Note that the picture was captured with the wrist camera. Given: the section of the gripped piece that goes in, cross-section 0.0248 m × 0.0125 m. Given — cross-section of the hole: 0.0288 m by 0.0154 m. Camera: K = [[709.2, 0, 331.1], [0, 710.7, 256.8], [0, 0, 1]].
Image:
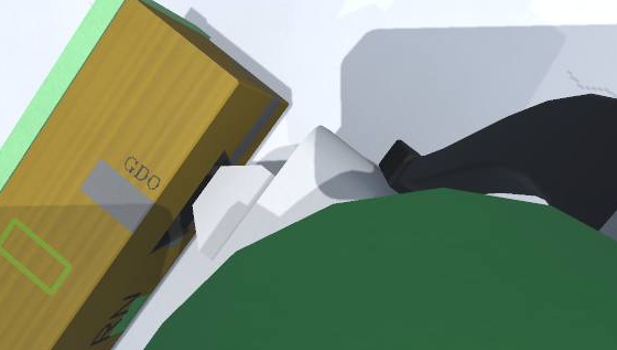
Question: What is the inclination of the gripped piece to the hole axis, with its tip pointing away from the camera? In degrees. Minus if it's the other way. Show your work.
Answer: Tip at (210, 186)
10 mm back along its center line: (242, 211)
If it were straight, that would be at (242, 212)
The difference has a component of 0.0 px nearer to the camera
At about 0.89 px/mm, that's 0.0 / 0.89 = 0.0 mm
Its tail end leans asin(0.0 / 10) = 0° that way
Answer: 0
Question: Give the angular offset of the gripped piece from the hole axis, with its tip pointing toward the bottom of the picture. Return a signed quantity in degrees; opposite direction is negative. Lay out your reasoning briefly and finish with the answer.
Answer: Tip at (210, 186)
10 mm back along its center line: (242, 211)
If it were straight, that would be at (242, 212)
The difference has a component of 0.2 px toward the top of the picture
At about 4.18 px/mm, that's 0.2 / 4.18 = 0.0 mm
Its tail end leans asin(0.0 / 10) = 0° that way
Answer: 0
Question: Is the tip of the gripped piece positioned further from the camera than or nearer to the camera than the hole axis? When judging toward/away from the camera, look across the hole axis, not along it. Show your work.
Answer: Tip at (210, 186), hole at (199, 202)
Gap along the axis ≈ 0.8 mm
Pushed straight in, it lands at (207, 183)
Its miss has a component of 5.2 px nearer to the camera
Scale that way ≈ 1.11 px/mm
Offset = 5.2 / 1.11 = 4.7 mm
Answer: Nearer
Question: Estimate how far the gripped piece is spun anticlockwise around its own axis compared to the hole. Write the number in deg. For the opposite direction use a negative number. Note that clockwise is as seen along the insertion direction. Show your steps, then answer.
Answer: Across its tip, its midline runs from (196, 205) to (224, 166)
Matched to the hole, that would run from (197, 205) to (224, 166)
So it's rolled about 2° clockwise
Answer: -2
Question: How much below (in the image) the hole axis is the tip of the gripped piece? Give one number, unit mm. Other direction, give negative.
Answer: -4.7
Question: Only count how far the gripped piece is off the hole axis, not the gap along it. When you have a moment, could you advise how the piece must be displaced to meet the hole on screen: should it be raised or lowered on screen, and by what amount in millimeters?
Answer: Lowered, 4.7 mm
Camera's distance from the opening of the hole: 17.9 cm
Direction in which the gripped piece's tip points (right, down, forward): [-0.78, -0.62, 0.08]
